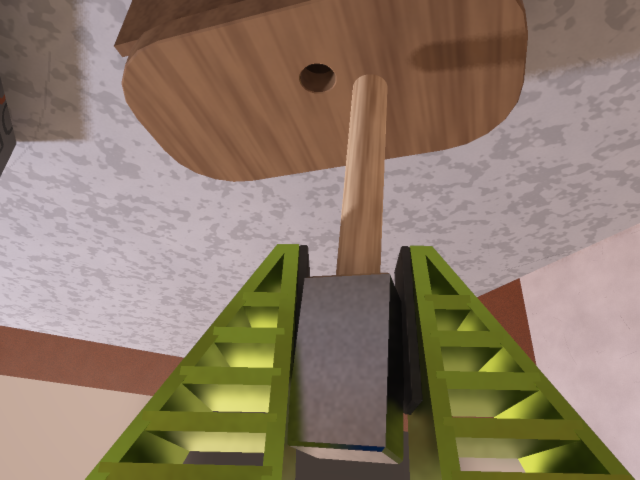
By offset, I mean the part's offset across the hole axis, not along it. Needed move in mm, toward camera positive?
-3.9 mm
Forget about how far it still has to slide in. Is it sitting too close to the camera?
Yes
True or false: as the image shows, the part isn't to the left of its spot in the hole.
True
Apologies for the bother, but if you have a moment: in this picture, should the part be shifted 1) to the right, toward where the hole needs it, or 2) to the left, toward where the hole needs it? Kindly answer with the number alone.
2
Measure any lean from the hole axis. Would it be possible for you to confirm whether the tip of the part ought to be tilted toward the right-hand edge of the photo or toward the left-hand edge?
It ought to be tilted toward the left-hand edge.
